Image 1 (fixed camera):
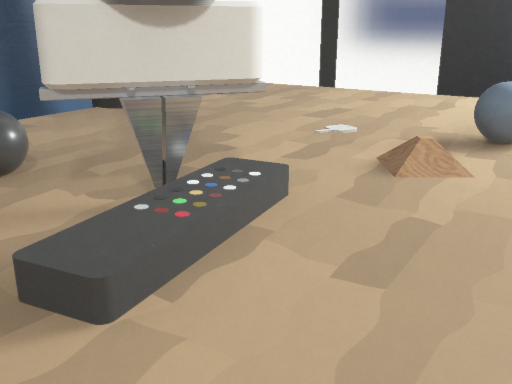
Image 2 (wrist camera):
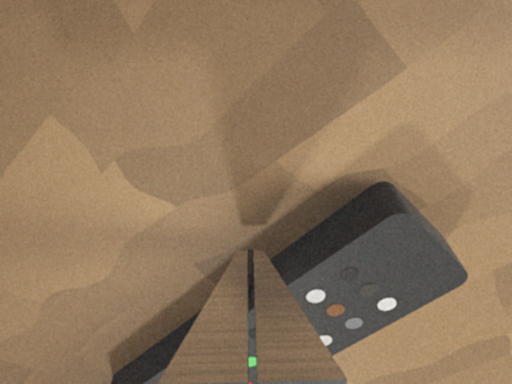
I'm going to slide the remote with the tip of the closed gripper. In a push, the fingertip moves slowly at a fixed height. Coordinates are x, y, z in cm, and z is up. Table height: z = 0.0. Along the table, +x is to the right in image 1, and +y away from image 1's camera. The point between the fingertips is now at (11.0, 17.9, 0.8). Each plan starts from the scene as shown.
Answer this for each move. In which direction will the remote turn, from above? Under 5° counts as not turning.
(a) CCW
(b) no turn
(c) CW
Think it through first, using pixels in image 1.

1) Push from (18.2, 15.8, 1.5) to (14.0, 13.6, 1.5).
Center of mass: (184, 216)
Path: (282, 191) to (205, 204)
The line of the push goes through the center of mass.
The fingertip meets that side 53° from head-on, so it slides along it, and the force ends up right of the center of mass.
That turns it counterclockwise.
Answer: a

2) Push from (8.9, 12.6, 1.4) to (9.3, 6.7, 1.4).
Center of mass: (184, 216)
Path: (103, 211) to (76, 259)
Looking along the push, its line passes 4.1 cm right of the center of mass.
Pushing on the right turns it counterclockwise.
Answer: a

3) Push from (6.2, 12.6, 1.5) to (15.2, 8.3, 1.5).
Center of mass: (184, 216)
Path: (53, 209) to (222, 243)
Looking along the push, its line passes 3.3 cm right of the center of mass.
Pushing on the right turns it counterclockwise.
Answer: a
